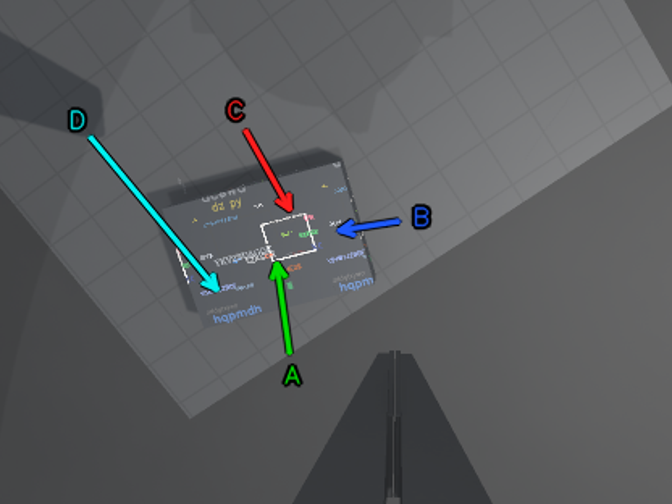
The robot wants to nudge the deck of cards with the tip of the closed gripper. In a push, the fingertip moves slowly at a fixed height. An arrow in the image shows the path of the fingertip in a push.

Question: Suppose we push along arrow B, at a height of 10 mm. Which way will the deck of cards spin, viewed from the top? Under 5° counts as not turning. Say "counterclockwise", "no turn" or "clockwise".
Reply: no turn

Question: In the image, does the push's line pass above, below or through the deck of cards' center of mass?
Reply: Through it

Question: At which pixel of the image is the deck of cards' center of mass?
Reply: [273, 243]

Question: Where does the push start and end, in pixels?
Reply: From [398, 221] to [340, 230]
